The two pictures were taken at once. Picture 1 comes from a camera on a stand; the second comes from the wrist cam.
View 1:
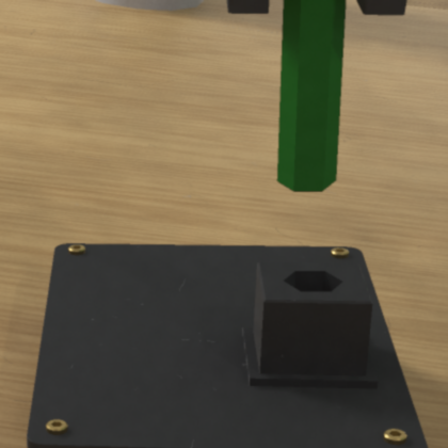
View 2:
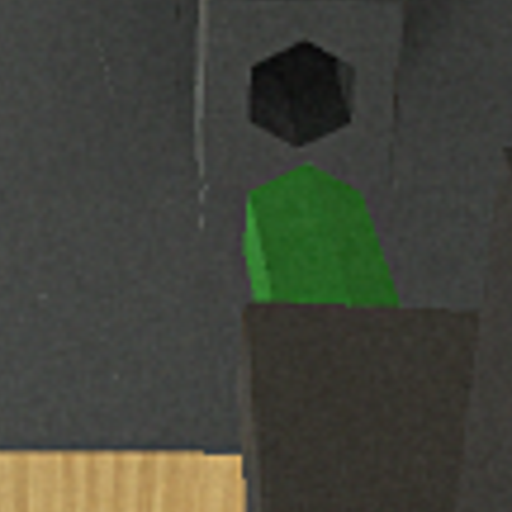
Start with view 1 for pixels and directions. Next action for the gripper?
Tilt the grasped peg's tail end 3° farther from the camera, pivoting on its leading end. Move the grasped peg 2.5 mm right and 1.5 mm closer to the camera. Then push it straight in.
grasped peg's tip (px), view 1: x=306, y=182
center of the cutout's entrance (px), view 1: x=313, y=281
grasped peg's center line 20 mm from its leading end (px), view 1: x=310, y=83
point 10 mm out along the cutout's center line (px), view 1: x=316, y=234
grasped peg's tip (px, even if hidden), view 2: x=301, y=218
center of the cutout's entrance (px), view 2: x=301, y=94
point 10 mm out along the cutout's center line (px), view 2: x=312, y=141
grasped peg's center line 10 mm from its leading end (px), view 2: x=319, y=283
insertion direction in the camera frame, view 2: [-0.04, -0.33, 0.94]
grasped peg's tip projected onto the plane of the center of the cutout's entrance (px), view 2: x=281, y=116
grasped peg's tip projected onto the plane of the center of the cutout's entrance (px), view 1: x=300, y=277
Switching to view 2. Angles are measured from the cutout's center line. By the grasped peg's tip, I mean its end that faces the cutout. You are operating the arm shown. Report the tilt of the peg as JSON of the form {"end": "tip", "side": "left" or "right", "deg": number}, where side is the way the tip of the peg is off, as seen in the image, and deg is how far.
{"end": "tip", "side": "left", "deg": 2}
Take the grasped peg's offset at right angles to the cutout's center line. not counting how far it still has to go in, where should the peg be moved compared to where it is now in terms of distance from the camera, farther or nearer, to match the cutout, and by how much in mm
nearer, 1.8 mm
